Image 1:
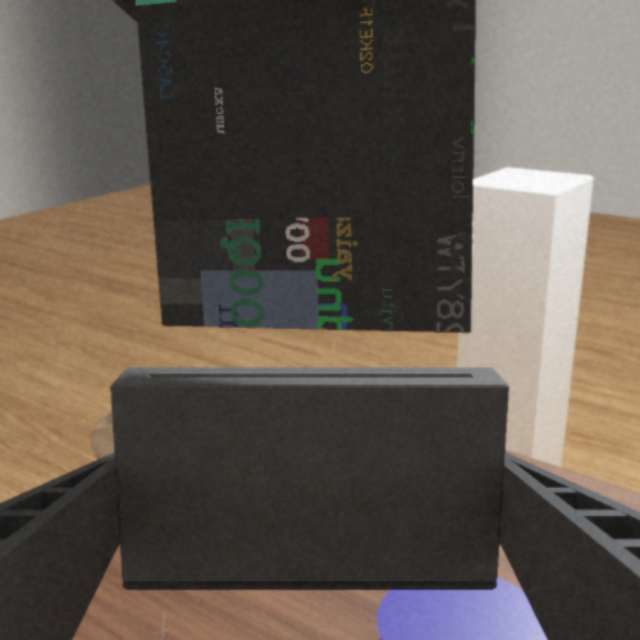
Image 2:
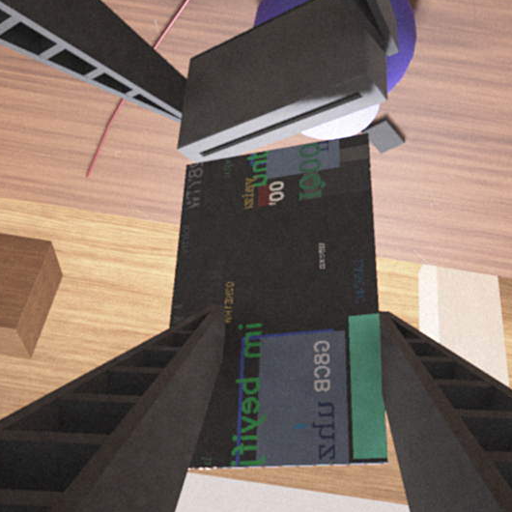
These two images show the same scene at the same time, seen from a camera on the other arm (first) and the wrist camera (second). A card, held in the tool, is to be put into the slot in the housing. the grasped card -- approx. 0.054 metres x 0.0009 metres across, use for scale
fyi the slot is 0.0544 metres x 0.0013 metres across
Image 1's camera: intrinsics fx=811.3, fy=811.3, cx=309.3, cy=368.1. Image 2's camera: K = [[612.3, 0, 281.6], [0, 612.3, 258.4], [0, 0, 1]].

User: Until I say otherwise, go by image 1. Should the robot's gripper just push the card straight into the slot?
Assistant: No. Roll the card 16 degrees counterclockwise, as seen from its rear end. Then push it straight in.

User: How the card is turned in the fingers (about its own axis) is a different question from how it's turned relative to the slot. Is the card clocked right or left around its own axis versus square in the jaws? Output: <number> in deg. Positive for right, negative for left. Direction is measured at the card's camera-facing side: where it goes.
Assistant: 16
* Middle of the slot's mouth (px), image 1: (309, 375)
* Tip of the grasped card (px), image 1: (308, 329)
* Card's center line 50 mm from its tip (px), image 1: (297, 9)
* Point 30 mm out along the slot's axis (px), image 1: (309, 196)
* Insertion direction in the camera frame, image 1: [0.00, 0.97, 0.24]
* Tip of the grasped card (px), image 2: (273, 149)
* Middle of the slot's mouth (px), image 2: (274, 126)
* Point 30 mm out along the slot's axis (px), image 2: (269, 217)
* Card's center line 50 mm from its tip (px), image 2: (269, 314)
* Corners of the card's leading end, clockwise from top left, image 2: (190, 163), (363, 133), (363, 135), (191, 165)
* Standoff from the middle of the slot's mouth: 8.1 mm
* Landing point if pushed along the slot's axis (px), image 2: (275, 126)
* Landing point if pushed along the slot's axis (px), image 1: (308, 375)

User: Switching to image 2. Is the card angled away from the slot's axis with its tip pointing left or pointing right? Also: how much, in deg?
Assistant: Left, 2 degrees

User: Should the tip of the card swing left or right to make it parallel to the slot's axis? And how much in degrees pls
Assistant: Right, 2 degrees

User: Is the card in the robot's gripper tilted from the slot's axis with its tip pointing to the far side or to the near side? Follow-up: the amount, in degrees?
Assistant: Far side, 1 degree

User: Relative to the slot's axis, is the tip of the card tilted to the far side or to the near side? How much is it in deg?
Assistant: Far side, 1 degree
